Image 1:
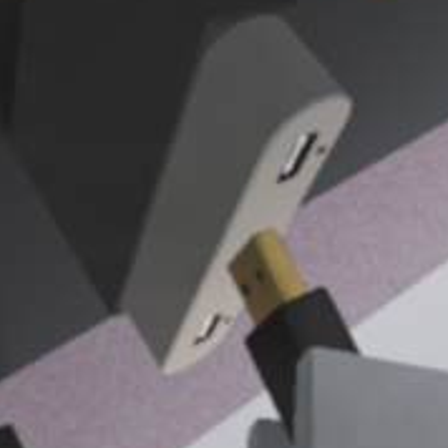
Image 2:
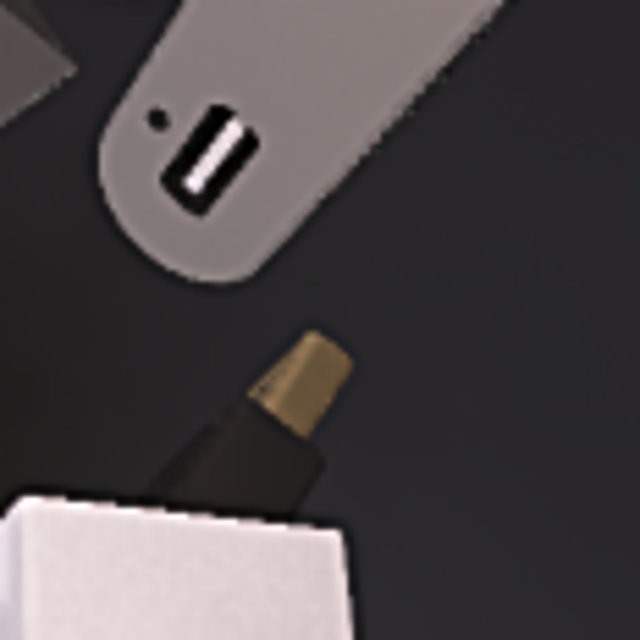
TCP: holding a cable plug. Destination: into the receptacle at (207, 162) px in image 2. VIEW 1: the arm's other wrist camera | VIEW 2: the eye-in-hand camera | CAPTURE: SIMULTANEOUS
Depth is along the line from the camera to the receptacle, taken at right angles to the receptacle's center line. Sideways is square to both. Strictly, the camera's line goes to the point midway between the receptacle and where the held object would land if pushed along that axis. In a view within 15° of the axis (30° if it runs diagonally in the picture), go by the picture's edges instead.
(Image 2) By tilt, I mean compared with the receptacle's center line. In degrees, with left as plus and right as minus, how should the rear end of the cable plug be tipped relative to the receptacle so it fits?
+4°
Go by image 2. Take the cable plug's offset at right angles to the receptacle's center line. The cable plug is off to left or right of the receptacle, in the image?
Right
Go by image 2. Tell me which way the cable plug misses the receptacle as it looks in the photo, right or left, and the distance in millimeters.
Right, 17.4 millimeters
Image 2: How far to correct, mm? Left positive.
17.4 mm
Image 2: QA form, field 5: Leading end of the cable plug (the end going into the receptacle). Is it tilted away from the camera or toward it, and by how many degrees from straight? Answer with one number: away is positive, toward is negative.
9°
